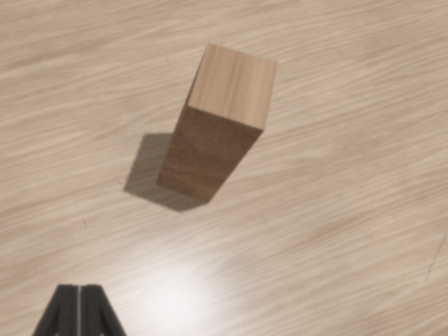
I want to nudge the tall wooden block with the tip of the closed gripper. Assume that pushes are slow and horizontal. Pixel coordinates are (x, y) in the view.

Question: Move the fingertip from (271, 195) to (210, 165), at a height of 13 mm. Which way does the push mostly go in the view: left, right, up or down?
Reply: left

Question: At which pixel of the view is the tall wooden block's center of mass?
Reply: (208, 131)

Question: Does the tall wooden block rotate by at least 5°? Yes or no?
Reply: No
